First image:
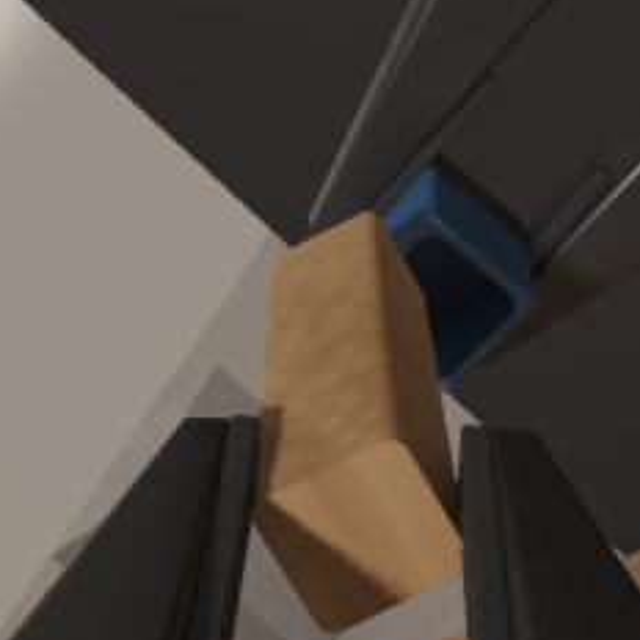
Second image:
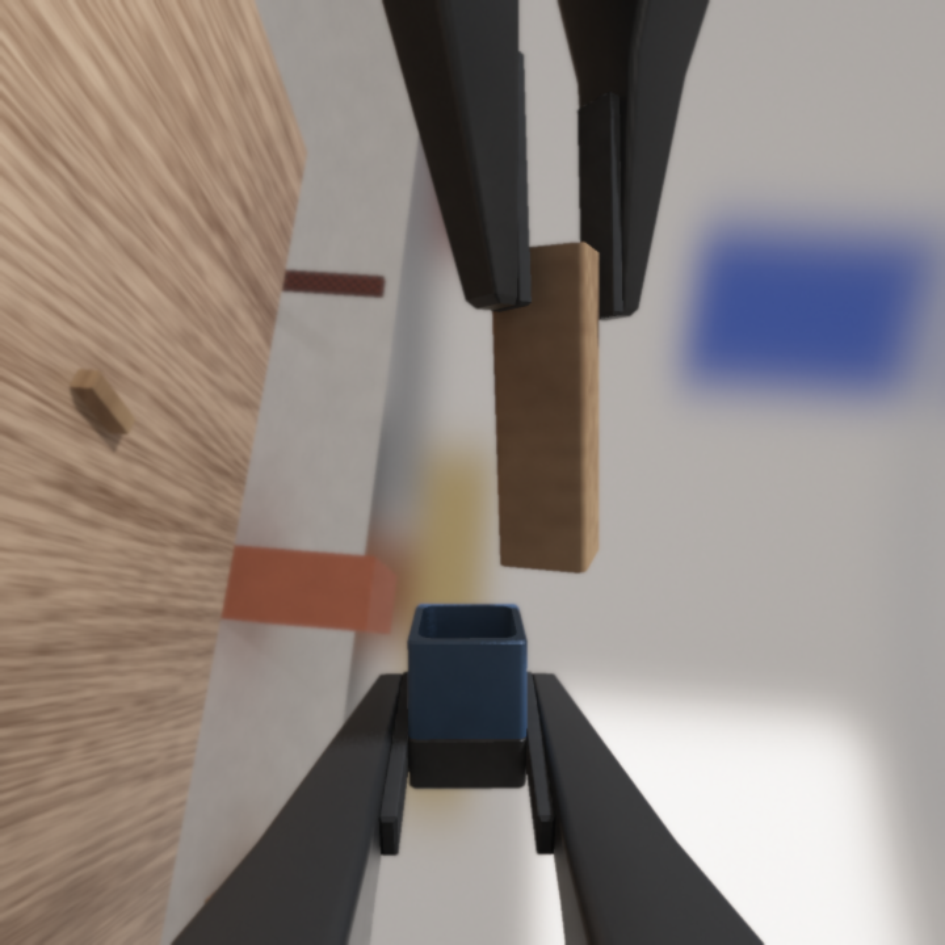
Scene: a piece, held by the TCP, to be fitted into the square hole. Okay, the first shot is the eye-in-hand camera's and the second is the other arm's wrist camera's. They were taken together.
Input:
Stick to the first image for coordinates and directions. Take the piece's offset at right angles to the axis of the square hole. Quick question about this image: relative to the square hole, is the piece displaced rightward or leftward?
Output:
It's displaced leftward.
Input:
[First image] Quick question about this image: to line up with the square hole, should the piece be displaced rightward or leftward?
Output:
It should be displaced rightward.
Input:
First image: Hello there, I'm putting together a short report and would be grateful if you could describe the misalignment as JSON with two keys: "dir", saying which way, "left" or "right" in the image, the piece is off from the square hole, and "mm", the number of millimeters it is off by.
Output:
{"dir": "left", "mm": 11}
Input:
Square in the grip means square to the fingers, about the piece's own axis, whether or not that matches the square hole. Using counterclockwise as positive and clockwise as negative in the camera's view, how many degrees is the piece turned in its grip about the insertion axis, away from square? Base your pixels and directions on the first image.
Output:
+30°
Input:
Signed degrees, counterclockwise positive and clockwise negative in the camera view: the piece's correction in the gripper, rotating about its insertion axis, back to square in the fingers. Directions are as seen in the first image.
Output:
-30°
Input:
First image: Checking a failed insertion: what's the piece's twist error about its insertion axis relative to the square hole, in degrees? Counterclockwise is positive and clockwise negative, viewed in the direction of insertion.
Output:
-22°
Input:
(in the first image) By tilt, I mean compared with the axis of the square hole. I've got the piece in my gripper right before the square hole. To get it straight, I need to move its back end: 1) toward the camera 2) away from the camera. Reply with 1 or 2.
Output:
2
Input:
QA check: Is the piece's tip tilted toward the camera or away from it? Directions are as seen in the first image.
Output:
The tip is tilted 2° away from the camera.
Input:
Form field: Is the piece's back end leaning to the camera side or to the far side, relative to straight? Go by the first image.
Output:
The back end leans 2° to the camera side.
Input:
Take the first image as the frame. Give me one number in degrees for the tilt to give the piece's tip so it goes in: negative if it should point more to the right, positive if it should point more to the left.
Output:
-5°
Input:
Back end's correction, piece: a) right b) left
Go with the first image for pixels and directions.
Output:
b
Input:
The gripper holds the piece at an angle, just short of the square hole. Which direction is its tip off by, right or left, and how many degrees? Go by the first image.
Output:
Left, 5 degrees
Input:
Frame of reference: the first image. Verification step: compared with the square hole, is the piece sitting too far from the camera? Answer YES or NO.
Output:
NO
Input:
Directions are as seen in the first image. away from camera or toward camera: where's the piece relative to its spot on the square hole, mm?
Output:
toward camera, 9 mm
